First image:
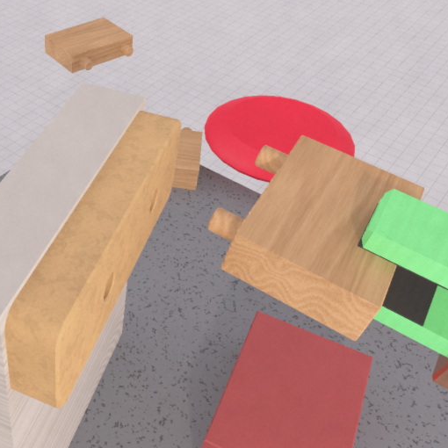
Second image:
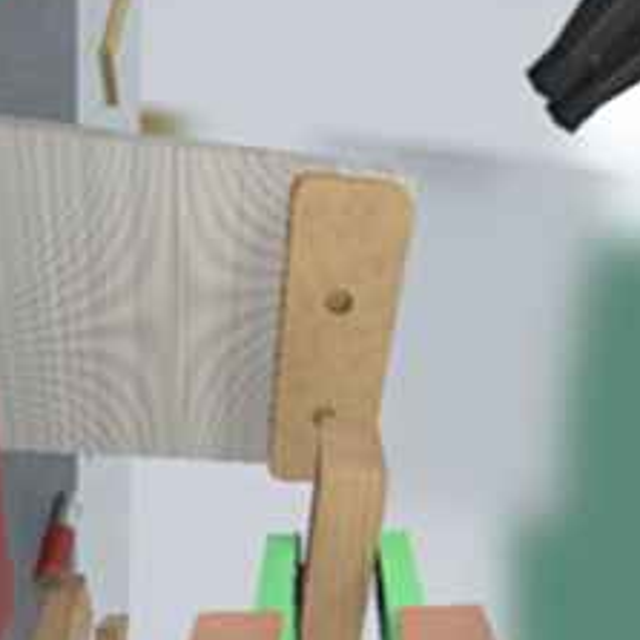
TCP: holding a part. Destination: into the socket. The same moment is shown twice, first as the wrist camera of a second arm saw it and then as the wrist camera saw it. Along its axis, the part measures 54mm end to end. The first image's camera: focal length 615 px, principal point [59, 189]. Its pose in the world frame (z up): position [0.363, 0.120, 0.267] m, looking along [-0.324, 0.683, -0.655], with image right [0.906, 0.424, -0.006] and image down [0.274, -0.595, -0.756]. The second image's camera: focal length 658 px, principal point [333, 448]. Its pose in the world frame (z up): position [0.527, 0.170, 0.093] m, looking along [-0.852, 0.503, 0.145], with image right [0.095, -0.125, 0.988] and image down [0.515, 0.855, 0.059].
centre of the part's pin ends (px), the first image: [237, 184]
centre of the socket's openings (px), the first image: [133, 240]
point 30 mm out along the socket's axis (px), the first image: [224, 269]
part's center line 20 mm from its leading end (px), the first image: [292, 210]
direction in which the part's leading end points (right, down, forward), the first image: [-0.82, -0.45, 0.36]
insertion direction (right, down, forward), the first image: [-0.91, -0.27, 0.32]
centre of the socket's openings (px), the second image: [330, 364]
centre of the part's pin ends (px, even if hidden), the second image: [335, 498]
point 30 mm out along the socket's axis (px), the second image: [339, 405]
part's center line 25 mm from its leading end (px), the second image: [336, 534]
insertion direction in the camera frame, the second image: [-0.09, -0.52, 0.85]
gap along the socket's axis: 24.8 mm
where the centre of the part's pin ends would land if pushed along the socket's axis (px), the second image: [329, 459]
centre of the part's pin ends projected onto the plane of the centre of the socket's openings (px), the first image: [169, 165]

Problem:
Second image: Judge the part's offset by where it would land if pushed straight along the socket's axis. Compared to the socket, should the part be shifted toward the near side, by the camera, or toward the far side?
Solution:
Toward the near side, 36.9 mm.

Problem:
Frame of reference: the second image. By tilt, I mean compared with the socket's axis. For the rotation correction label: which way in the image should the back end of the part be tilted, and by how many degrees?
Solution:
Right, 3°

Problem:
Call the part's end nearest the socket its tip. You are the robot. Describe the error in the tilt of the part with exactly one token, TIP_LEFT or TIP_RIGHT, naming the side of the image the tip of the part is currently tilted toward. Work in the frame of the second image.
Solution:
TIP_RIGHT

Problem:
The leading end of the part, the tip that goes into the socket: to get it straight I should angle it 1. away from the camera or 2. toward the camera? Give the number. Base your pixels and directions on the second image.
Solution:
2

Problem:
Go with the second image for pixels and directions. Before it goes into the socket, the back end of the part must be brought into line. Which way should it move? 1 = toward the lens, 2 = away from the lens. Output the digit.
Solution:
2

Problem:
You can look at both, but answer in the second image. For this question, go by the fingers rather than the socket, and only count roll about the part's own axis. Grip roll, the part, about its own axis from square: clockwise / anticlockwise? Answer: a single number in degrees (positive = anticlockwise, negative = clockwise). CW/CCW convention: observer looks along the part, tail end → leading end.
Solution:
-9
